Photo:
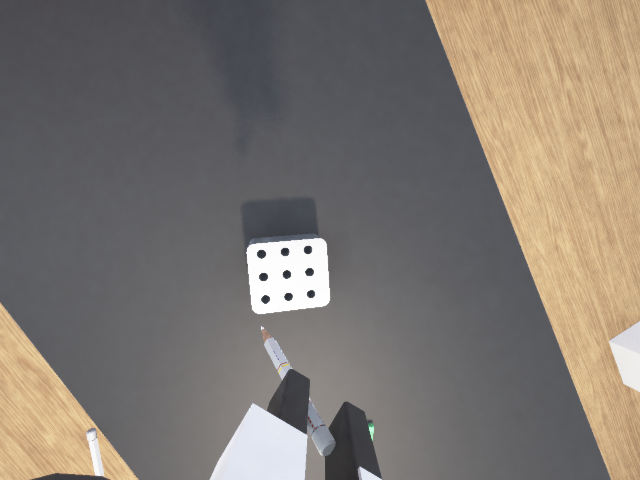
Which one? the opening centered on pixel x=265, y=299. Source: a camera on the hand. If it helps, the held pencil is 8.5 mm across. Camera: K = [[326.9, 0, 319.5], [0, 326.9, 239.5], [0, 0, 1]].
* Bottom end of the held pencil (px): [261, 326]
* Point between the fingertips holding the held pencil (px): [317, 408]
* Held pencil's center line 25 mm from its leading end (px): [273, 348]
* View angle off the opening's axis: 18°
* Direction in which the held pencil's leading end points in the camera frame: [-0.45, -0.33, 0.83]
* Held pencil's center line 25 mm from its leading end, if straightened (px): [261, 342]
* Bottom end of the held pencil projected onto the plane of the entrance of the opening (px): [261, 290]
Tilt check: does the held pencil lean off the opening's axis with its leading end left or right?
Left
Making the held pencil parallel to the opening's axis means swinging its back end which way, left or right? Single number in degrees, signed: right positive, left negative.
-17
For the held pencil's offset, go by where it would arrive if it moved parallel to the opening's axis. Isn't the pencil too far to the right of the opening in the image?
No
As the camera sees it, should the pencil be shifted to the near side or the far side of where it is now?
the far side
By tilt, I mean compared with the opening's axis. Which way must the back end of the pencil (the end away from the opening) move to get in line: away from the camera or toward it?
Toward it
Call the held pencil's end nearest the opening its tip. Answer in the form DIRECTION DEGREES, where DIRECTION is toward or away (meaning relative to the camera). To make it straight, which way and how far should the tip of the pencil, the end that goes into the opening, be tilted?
away 13
